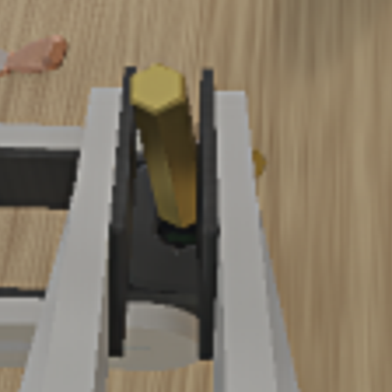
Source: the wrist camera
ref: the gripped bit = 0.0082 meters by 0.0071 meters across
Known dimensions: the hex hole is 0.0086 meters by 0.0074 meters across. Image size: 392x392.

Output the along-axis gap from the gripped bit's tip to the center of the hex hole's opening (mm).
6 mm
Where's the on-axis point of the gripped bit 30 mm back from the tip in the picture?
(161, 105)
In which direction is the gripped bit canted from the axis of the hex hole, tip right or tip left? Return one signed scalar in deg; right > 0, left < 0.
7
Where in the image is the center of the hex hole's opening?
(181, 223)
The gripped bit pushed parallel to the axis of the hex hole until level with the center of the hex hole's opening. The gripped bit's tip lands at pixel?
(182, 223)
